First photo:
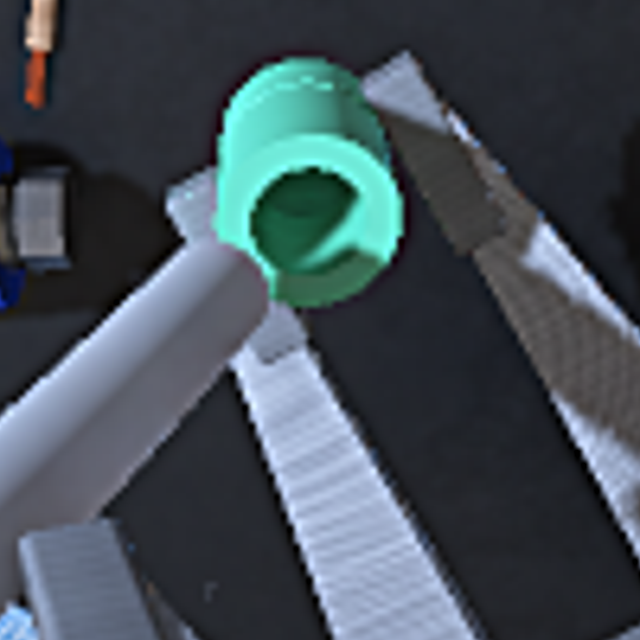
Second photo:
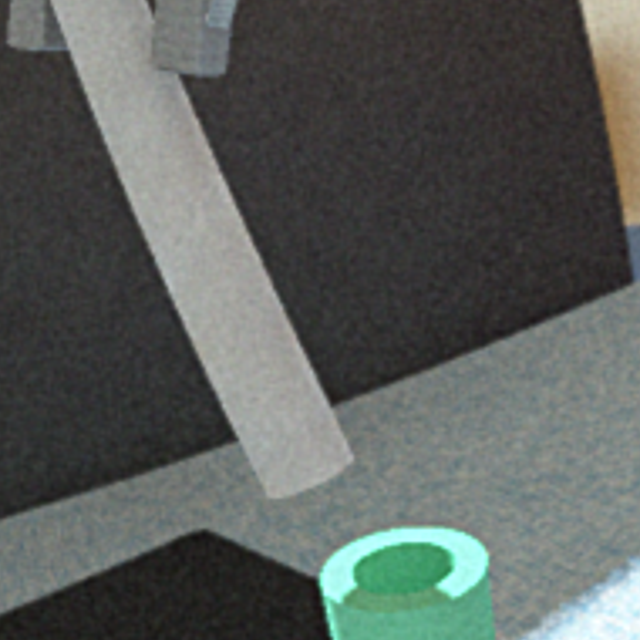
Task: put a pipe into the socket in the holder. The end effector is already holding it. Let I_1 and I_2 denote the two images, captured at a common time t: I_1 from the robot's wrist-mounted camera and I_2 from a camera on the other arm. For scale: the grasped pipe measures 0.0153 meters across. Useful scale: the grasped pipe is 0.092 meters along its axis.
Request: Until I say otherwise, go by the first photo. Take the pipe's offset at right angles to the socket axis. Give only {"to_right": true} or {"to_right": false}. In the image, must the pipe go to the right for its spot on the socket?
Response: {"to_right": true}

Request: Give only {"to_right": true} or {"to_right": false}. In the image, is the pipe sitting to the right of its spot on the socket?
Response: {"to_right": false}

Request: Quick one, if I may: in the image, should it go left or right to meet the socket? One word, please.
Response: right

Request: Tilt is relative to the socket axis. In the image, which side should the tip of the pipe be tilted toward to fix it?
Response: Left

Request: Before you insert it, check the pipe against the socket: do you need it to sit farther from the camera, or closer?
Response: Closer

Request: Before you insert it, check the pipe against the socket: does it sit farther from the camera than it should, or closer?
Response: Farther
